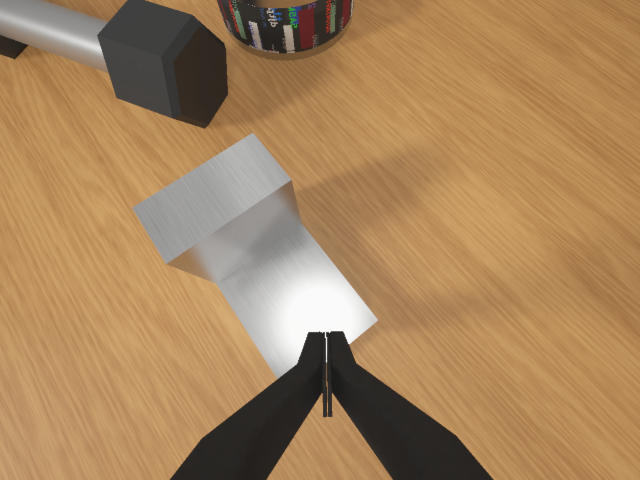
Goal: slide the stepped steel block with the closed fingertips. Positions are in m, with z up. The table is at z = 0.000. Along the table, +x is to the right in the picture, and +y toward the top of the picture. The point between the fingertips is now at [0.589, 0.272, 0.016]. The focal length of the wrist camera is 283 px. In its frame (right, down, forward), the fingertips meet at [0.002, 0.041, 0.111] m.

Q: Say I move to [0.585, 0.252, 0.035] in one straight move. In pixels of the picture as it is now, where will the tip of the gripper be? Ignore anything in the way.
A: [314, 419]

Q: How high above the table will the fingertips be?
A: 0.035 m

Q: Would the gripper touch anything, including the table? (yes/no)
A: no

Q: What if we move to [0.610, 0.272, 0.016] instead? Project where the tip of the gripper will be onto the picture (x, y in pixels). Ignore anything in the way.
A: [382, 344]
